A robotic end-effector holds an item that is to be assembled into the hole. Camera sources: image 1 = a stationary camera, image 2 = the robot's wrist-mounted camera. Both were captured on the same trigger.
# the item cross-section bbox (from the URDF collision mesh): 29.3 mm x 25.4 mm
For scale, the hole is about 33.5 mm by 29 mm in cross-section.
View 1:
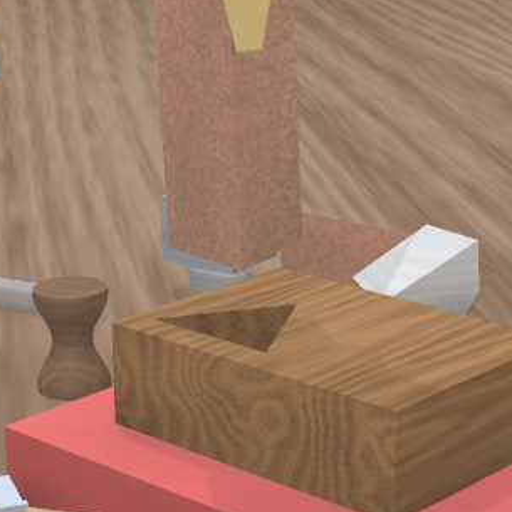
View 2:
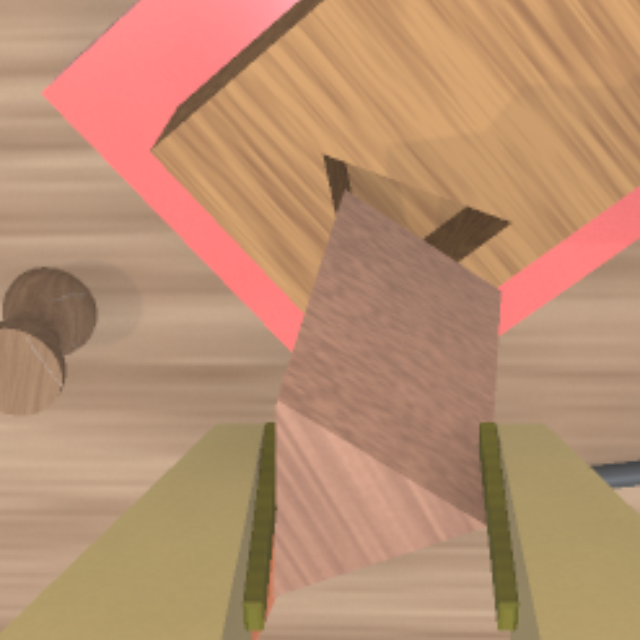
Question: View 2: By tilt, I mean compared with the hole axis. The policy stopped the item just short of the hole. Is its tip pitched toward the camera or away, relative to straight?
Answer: Its tip is pitched toward the camera.
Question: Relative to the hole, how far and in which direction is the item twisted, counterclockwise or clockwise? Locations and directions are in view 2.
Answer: It's twisted 14° clockwise.
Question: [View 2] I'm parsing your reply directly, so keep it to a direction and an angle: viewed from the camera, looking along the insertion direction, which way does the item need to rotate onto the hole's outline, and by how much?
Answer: counterclockwise 14°
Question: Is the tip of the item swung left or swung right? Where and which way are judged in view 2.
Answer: It's swung right.
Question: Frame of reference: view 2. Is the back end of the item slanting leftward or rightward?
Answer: It slants leftward.
